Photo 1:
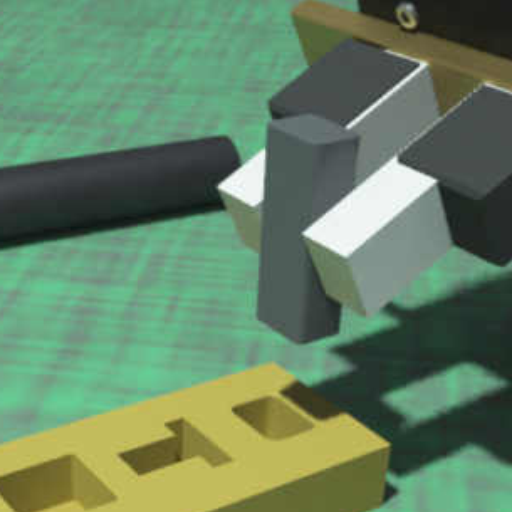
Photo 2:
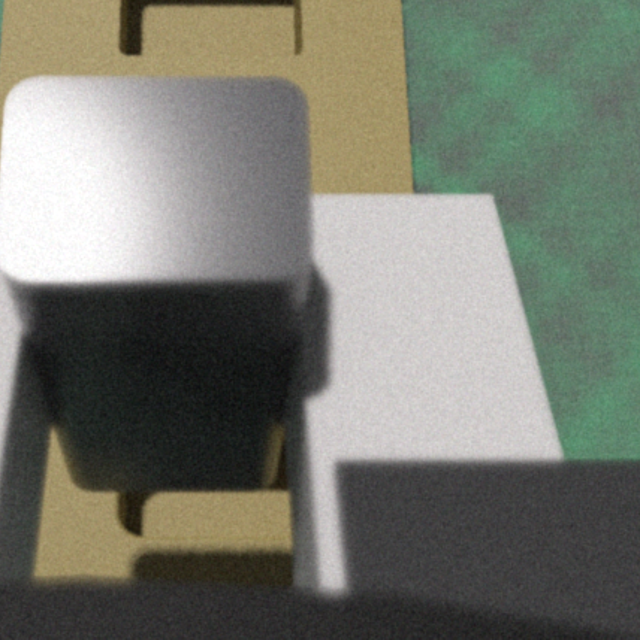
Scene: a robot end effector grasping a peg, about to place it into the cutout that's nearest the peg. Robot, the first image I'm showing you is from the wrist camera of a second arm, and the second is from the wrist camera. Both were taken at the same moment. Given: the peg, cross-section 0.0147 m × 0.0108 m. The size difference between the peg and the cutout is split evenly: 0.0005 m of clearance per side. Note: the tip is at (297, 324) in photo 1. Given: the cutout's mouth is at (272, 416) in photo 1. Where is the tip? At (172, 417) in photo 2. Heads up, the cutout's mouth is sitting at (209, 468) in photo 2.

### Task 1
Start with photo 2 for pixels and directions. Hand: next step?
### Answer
Move the peg 2.7 mm right and 2.2 mm up in the image. Then push it straight in.
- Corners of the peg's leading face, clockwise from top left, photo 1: (252, 316), (296, 303), (343, 332), (298, 346)
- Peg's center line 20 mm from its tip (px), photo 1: (305, 226)
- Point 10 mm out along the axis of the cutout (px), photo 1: (276, 374)
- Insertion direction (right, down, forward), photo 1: [-0.02, 0.82, 0.57]
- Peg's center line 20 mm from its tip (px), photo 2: (165, 313)
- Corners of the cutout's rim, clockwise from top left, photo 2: (121, 402), (298, 403), (302, 536), (117, 536)
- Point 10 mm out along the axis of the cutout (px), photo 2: (210, 435)
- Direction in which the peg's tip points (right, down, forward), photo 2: [0.00, 0.42, 0.91]
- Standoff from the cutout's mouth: 21.7 mm
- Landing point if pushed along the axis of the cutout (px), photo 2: (178, 493)
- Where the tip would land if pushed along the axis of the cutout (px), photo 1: (289, 419)
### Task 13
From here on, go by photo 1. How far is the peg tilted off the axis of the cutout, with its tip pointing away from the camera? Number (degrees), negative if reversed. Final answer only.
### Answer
0
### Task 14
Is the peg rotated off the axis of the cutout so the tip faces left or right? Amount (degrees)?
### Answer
0°
